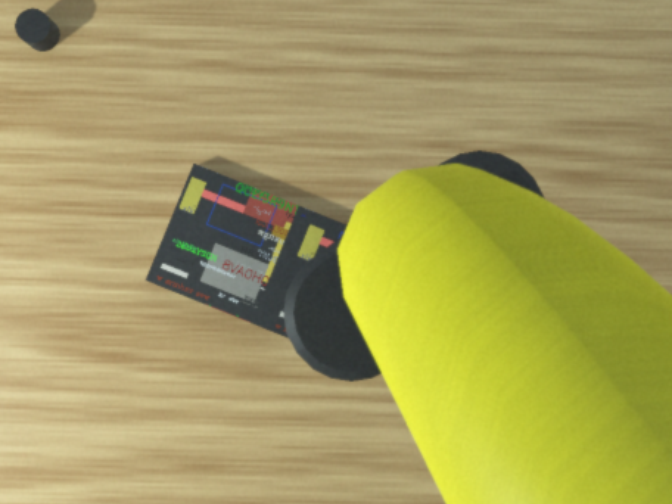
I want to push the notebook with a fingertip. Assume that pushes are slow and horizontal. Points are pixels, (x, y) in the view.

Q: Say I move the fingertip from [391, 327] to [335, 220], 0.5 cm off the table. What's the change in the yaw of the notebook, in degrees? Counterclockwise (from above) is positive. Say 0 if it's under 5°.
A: 23
